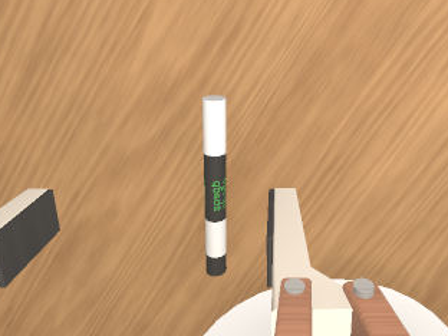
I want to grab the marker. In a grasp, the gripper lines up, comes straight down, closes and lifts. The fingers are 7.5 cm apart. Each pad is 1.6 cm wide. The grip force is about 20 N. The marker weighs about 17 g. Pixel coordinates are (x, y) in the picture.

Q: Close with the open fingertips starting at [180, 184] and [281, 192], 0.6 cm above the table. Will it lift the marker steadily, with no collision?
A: Yes.
